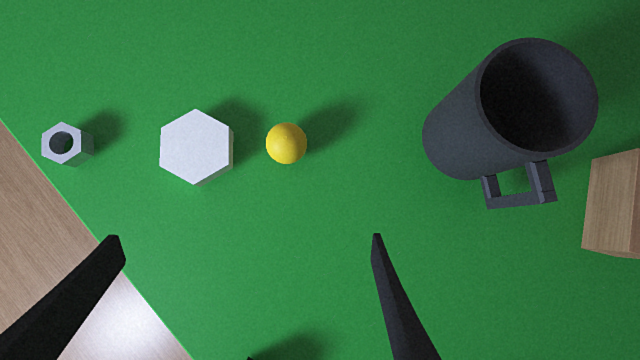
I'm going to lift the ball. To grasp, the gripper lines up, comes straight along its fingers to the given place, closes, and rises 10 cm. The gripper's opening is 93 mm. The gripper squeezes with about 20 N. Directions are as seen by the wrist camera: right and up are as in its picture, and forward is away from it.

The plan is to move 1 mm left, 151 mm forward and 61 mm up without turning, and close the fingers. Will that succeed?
Yes

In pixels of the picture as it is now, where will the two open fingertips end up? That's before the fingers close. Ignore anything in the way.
(230, 136) and (342, 137)

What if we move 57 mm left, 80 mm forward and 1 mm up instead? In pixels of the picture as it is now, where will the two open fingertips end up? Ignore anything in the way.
(107, 219) and (259, 218)

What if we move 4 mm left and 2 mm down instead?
(112, 254) and (361, 252)
